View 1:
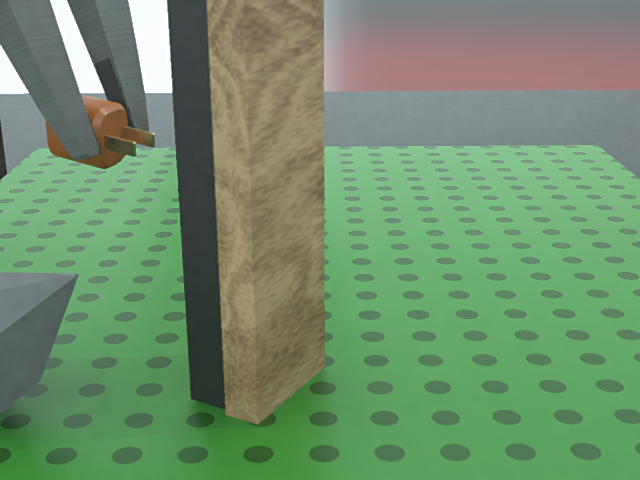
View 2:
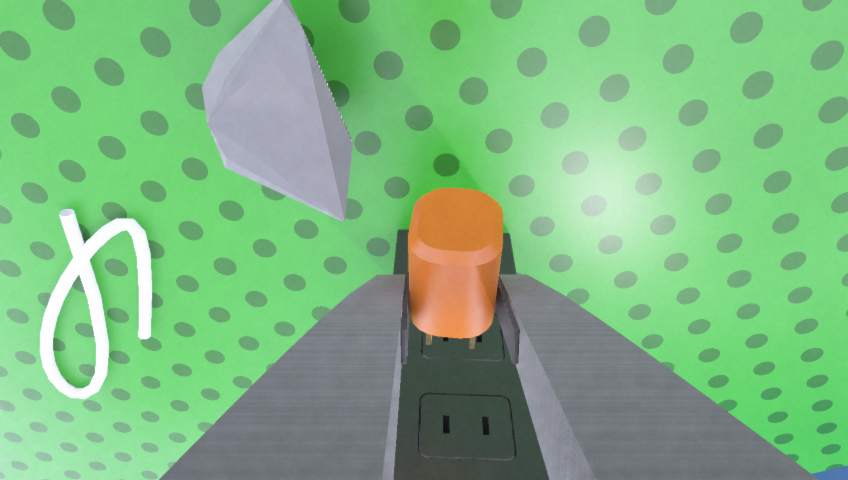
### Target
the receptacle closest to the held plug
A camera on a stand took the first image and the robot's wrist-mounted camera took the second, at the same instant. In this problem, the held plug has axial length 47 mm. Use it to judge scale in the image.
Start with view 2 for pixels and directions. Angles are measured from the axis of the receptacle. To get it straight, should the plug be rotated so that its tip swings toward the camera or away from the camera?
Toward the camera
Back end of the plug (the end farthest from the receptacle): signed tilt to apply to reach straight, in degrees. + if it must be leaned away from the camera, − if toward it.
6°
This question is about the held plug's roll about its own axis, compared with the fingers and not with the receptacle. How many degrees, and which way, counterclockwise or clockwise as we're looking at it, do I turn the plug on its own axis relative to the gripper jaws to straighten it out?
7 degrees counterclockwise
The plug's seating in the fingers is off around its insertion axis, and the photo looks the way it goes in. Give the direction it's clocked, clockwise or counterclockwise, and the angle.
clockwise, 7°
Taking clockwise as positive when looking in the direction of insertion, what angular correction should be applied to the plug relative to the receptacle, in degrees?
-5°
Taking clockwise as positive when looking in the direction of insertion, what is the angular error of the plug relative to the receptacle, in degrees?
5°
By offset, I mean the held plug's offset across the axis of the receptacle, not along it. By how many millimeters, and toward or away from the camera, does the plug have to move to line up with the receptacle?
5.1 mm toward the camera.
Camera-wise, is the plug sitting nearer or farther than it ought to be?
farther
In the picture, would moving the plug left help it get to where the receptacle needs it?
No
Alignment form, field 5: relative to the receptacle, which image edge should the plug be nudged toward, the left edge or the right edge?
Right edge
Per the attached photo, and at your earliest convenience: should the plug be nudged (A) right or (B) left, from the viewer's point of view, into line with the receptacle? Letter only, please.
A
